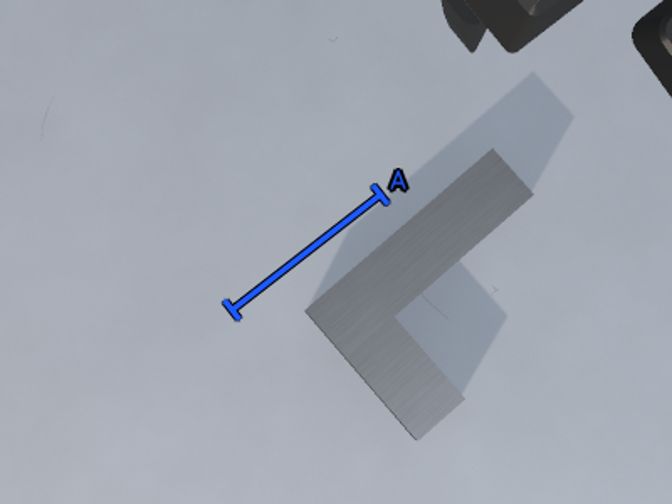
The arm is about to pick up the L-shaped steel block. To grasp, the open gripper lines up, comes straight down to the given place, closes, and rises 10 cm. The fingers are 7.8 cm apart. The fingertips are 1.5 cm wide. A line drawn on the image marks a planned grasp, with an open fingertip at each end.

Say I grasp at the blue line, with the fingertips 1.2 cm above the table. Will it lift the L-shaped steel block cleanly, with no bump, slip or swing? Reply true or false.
false
